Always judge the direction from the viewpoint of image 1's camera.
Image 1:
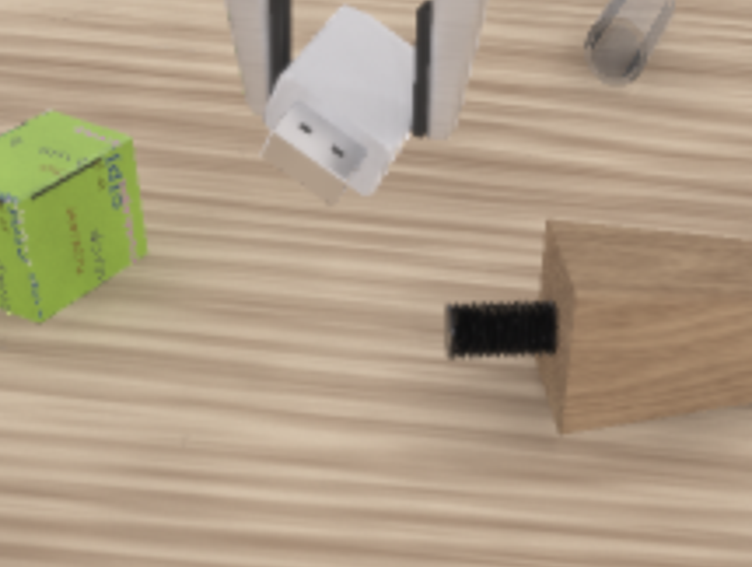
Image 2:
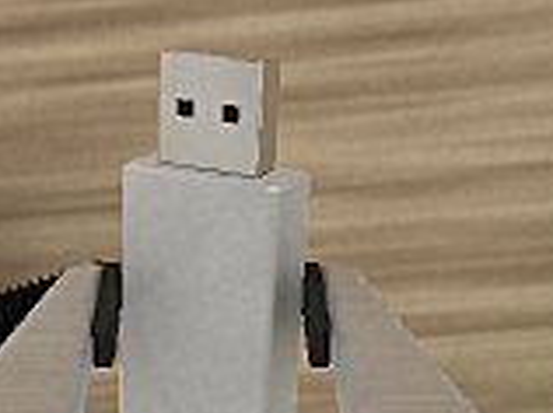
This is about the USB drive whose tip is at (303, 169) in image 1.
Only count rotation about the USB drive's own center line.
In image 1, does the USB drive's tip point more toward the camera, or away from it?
toward
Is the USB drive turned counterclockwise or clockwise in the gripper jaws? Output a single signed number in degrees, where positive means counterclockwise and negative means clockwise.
-28
